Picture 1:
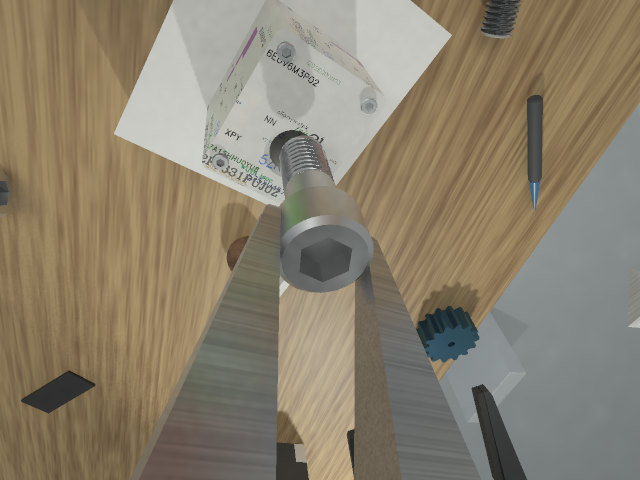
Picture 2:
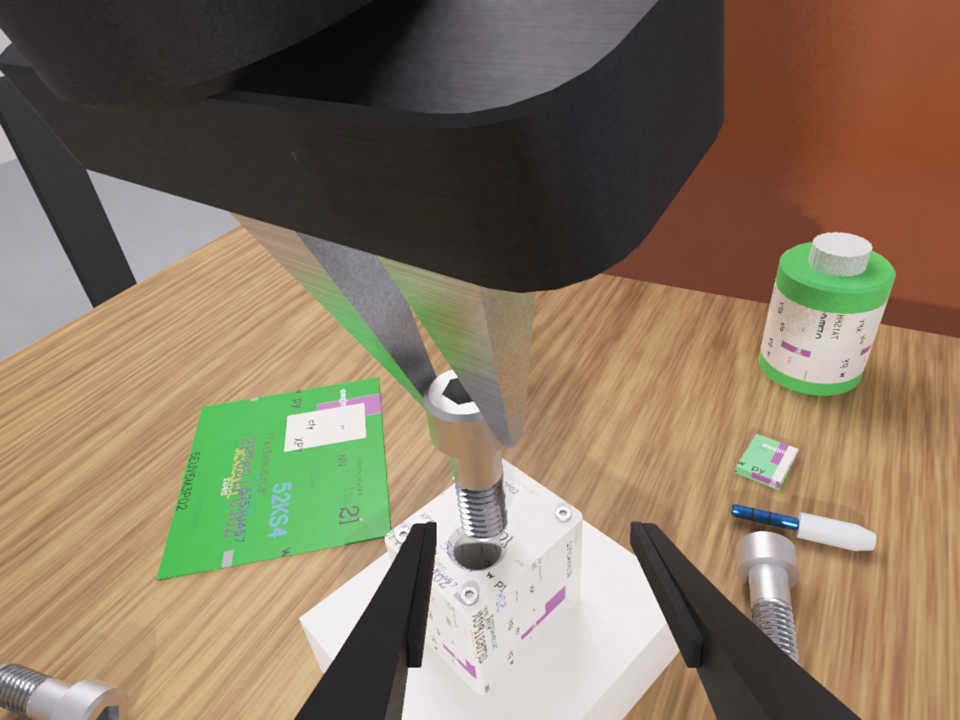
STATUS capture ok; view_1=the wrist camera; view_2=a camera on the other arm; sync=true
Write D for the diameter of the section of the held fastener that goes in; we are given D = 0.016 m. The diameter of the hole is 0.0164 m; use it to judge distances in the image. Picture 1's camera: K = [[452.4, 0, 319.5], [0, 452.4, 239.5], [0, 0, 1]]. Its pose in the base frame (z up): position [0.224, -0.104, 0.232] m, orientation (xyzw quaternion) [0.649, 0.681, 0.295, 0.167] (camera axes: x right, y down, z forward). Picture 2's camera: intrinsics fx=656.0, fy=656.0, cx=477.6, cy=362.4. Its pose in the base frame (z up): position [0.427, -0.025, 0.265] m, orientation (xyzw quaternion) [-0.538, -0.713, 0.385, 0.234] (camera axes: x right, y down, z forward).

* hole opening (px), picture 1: (292, 153)
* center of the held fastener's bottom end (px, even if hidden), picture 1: (302, 156)
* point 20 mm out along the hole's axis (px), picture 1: (299, 182)
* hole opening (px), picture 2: (477, 545)
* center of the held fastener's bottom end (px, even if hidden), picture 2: (484, 524)
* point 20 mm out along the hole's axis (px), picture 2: (472, 505)
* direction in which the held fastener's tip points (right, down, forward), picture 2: [0.10, 0.81, 0.57]
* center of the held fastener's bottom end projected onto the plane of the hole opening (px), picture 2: (486, 539)
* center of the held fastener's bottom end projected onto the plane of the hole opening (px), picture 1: (299, 145)
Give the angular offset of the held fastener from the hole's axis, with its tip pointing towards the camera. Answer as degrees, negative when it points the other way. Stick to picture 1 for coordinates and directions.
-1
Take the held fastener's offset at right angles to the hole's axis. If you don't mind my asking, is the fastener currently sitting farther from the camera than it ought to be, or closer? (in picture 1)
closer
